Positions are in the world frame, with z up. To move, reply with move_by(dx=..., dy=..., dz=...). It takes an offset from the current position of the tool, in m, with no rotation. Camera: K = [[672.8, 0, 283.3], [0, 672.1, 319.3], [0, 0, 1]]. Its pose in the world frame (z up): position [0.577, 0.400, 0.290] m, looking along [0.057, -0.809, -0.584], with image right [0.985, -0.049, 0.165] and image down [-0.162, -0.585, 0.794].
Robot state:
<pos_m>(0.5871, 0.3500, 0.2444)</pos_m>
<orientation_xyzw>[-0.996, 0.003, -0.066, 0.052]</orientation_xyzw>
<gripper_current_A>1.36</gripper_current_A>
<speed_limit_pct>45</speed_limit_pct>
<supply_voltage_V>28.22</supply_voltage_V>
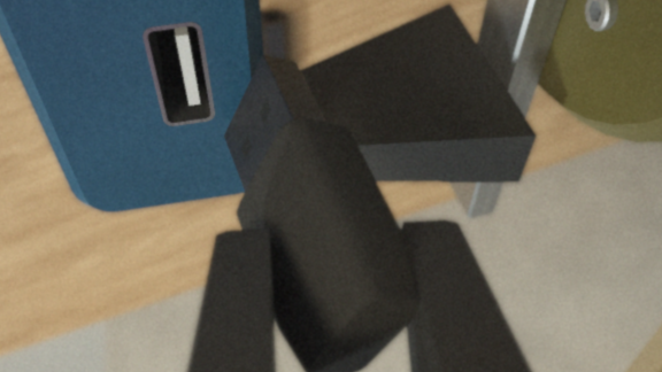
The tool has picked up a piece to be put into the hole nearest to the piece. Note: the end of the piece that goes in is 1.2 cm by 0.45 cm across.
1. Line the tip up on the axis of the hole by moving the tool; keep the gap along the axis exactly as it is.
move_by(dx=-0.0084, dy=0.0037, dz=0.0003)
